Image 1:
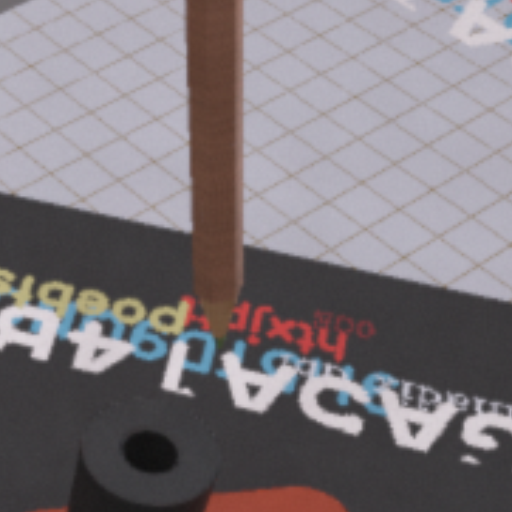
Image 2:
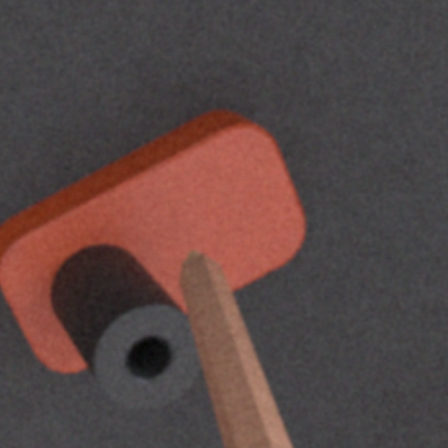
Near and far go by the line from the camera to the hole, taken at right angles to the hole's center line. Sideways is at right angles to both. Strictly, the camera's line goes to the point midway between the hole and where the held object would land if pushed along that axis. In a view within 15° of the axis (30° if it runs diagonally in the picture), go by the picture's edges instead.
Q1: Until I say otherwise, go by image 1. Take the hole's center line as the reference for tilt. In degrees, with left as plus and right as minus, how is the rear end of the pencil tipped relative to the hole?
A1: +12.2°
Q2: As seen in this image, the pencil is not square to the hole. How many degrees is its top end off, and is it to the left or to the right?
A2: 12.2 degrees, to the left
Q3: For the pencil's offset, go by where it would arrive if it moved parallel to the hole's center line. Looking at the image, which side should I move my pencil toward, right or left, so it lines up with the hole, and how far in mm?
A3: Left, 6.5 mm
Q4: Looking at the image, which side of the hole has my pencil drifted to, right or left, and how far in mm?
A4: Right, 6.5 mm
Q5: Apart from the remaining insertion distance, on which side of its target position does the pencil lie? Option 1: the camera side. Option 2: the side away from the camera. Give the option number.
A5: 2
